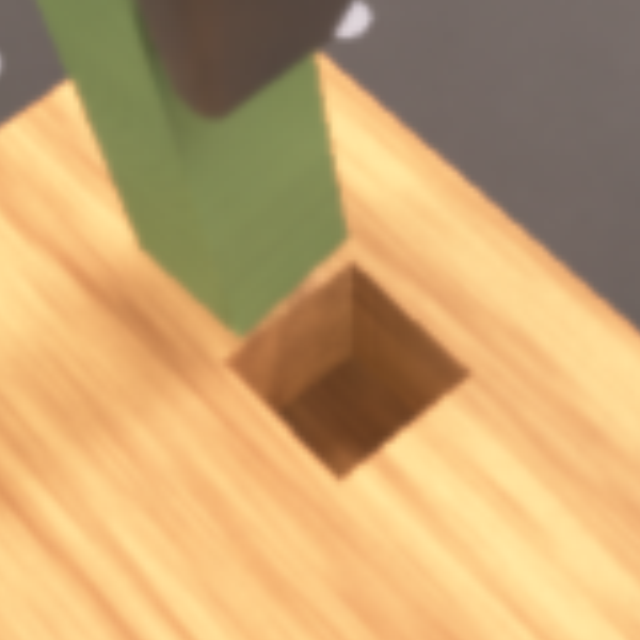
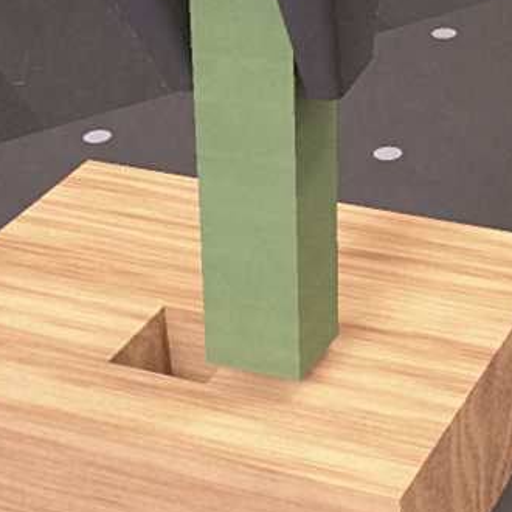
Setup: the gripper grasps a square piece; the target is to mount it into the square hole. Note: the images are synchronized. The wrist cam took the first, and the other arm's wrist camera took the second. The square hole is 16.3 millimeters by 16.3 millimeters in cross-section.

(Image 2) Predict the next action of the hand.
Tilt the square piece's tail end 3 degrees to the left and 4 degrees toward the viewer, pivoting on its tip. Twist it 3 degrees clockwise, as seen from its tail end. Move the square piece 12.7 mm to the left and 8.5 mm away from the viewer. Then push it straight in.
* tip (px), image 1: (242, 243)
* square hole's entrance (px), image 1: (346, 367)
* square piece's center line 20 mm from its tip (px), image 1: (210, 133)
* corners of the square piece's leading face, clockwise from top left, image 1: (138, 248), (245, 152), (349, 239), (240, 340)
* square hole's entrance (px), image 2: (184, 343)
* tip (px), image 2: (273, 348)
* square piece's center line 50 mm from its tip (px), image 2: (264, 12)
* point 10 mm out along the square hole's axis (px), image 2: (177, 285)
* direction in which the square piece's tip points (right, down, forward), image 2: [-0.01, 0.92, 0.38]
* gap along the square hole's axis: 2.8 mm
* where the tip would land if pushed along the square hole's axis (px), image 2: (274, 364)
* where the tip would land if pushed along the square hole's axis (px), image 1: (244, 258)
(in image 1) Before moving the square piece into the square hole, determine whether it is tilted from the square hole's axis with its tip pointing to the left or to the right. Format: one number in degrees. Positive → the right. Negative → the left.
+5
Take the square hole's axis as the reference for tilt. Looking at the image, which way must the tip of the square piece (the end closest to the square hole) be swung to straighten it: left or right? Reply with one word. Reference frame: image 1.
left
